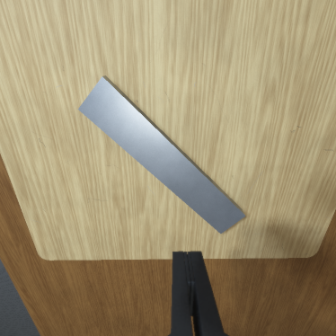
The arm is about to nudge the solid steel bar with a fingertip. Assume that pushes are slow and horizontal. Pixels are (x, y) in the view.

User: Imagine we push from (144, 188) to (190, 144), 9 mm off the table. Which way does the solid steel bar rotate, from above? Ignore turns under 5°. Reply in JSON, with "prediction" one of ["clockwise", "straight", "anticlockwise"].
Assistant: {"prediction": "clockwise"}
